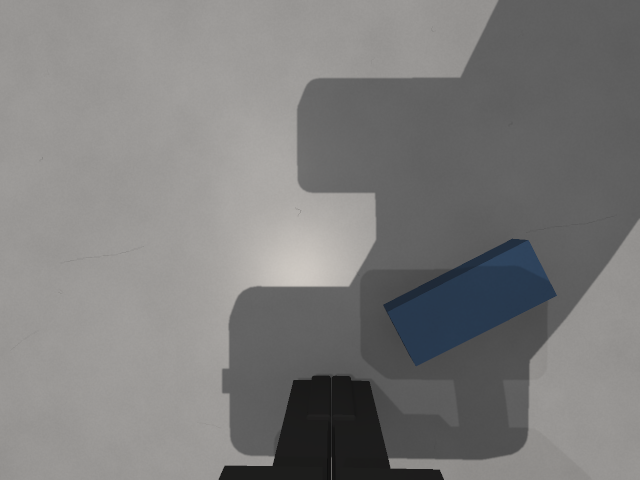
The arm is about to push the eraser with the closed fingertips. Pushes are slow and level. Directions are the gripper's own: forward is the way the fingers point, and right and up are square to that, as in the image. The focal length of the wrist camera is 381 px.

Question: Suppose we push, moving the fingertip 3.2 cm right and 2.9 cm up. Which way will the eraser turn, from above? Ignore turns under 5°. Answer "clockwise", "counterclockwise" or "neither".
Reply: neither

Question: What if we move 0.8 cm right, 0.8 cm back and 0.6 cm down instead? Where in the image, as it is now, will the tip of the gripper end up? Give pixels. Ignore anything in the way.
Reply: (353, 436)

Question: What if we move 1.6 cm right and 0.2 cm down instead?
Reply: (372, 414)

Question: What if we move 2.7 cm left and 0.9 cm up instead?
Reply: (263, 385)
